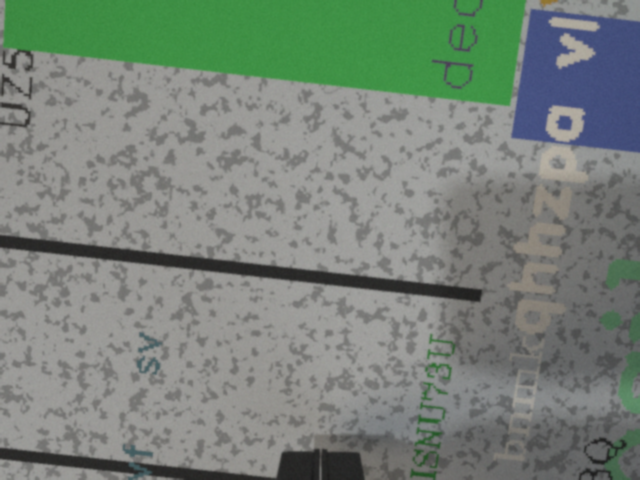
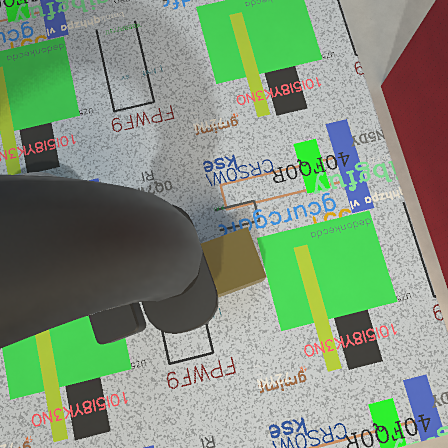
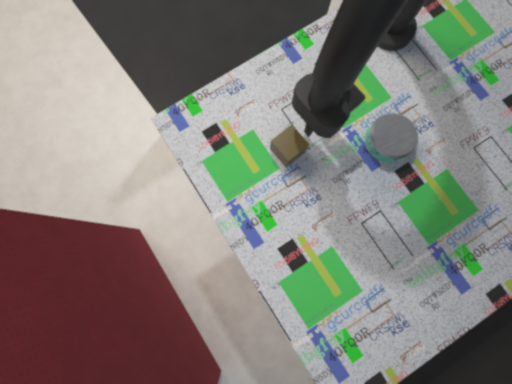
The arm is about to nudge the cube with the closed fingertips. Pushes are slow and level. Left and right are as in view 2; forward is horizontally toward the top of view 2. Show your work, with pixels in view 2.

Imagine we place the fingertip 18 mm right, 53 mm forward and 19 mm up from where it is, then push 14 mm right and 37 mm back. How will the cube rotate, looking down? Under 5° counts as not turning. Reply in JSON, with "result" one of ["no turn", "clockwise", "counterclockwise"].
Center of mass: (231, 263)
Path: (203, 223) to (218, 263)
Looking along the push, its line passes 12 mm right of the center of mass.
Pushing on the right turns it counterclockwise.
Answer: {"result": "counterclockwise"}
